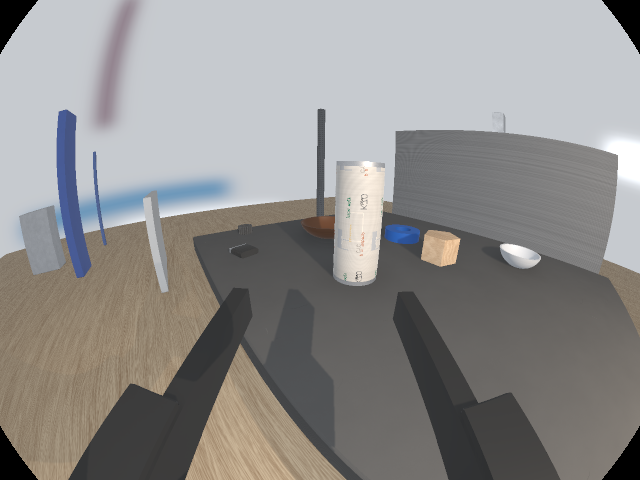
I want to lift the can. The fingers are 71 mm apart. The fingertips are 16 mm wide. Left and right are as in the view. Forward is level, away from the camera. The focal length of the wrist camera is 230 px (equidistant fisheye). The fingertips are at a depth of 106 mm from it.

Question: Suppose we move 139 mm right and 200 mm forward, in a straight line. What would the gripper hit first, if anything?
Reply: The can

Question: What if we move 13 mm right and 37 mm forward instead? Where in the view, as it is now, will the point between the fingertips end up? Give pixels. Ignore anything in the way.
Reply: [342, 272]

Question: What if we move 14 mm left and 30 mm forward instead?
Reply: [297, 277]

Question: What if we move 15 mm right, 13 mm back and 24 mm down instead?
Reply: [353, 359]

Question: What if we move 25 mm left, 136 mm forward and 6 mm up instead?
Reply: [297, 224]

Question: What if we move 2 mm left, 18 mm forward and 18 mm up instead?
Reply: [318, 258]

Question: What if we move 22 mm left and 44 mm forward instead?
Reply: [289, 267]

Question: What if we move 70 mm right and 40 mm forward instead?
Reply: [424, 269]

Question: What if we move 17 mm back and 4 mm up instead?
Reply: [323, 321]
